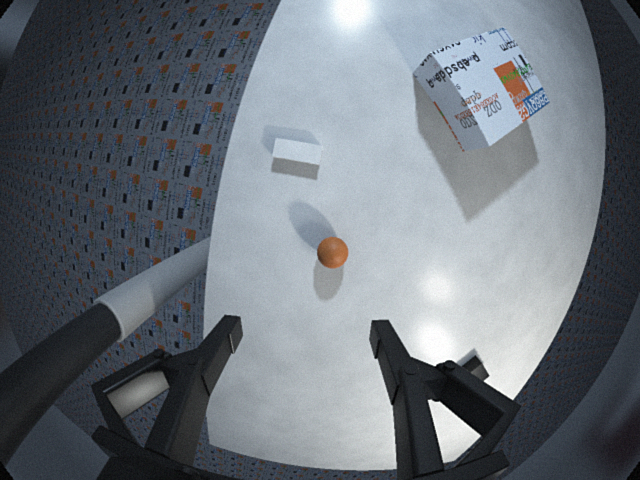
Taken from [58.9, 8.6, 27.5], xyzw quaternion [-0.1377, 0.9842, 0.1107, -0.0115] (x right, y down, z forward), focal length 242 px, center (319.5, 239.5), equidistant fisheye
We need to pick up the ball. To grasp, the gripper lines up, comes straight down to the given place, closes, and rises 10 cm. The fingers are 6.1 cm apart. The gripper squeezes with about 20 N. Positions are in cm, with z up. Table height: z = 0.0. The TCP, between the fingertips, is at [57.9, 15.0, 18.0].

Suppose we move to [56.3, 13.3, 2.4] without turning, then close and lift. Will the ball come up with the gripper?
No

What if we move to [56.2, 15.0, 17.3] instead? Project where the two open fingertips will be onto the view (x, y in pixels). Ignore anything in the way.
[278, 328] and [397, 328]

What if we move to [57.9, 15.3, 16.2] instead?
[250, 313] and [362, 316]
